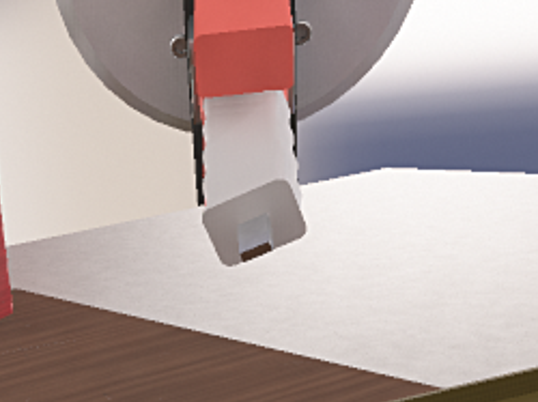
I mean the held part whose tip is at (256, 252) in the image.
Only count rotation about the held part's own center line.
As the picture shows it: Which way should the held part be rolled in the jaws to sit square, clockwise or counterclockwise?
Clockwise
